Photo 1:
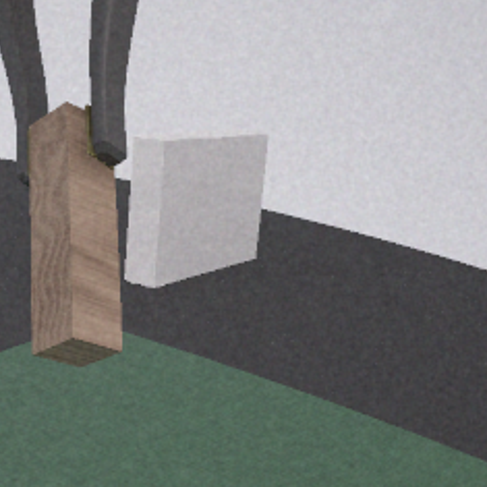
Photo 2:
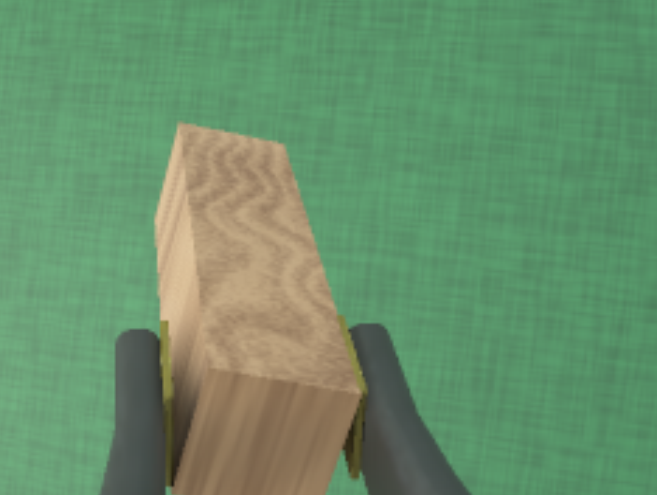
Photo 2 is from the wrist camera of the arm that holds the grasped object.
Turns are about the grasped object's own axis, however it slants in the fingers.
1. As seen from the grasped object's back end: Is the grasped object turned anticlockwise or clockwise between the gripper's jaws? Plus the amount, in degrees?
Clockwise, 13.4 deg

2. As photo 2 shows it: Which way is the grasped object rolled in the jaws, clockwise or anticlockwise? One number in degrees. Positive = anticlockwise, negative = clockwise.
-13.4

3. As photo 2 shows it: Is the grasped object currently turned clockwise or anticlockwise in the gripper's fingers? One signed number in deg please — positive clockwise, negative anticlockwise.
+13.4

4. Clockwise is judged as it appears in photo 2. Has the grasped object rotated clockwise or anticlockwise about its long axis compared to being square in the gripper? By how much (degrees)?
Clockwise, 13.4 deg
